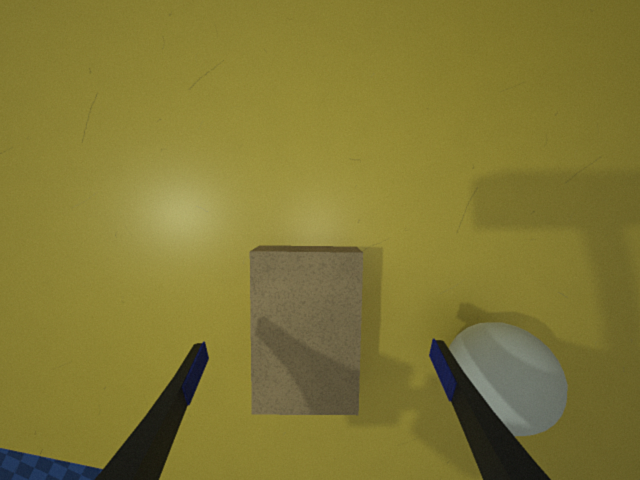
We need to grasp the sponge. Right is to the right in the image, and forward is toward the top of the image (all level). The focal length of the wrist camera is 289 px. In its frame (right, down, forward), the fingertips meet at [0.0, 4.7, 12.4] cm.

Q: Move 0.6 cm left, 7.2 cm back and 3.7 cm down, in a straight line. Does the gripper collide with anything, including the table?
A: No
